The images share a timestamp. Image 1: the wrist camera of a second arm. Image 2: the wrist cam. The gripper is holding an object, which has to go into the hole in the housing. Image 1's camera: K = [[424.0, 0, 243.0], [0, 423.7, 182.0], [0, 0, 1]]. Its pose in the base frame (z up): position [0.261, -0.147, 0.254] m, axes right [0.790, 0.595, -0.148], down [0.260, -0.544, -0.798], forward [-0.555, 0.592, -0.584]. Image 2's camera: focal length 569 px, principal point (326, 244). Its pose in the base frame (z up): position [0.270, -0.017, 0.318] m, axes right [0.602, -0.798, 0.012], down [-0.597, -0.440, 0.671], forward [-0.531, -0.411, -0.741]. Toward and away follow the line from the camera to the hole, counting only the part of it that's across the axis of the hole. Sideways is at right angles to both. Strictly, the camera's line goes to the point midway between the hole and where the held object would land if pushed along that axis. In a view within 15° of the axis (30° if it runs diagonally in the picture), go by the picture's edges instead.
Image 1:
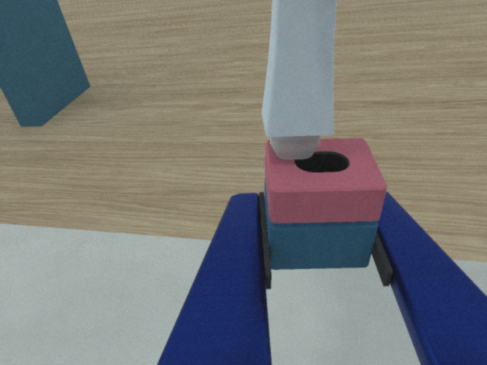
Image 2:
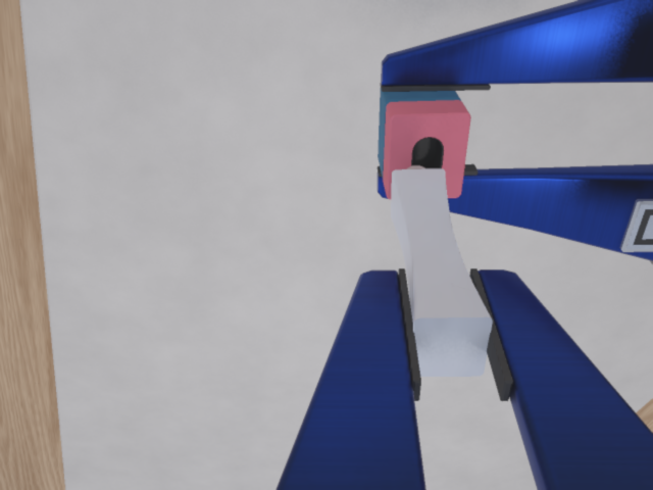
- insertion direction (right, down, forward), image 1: [0.02, 0.80, 0.60]
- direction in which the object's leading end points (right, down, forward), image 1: [0.02, 0.83, 0.56]
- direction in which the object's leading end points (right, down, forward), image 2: [0.03, -0.57, 0.82]
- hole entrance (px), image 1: (321, 161)

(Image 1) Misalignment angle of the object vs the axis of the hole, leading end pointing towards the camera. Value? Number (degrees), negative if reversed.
2.9
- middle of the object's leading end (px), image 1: (294, 153)
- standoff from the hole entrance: 0.3 mm
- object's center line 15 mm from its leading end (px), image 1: (298, 85)
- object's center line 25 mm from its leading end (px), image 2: (426, 236)
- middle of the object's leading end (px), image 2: (414, 179)

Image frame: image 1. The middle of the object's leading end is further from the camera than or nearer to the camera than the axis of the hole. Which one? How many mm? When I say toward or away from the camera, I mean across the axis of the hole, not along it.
further, 1.8 mm

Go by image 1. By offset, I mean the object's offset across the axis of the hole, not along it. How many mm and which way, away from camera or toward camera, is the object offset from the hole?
1.8 mm away from the camera.

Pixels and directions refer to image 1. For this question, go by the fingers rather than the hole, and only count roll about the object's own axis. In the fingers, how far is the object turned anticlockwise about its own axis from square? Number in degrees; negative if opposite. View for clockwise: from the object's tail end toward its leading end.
1.0
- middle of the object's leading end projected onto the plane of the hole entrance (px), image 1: (294, 154)
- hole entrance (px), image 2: (427, 158)
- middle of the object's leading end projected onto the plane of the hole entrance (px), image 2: (413, 179)

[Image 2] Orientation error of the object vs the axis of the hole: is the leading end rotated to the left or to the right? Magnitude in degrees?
right, 2.8°

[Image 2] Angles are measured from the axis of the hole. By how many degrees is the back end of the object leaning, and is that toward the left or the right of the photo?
2.8°, toward the left.
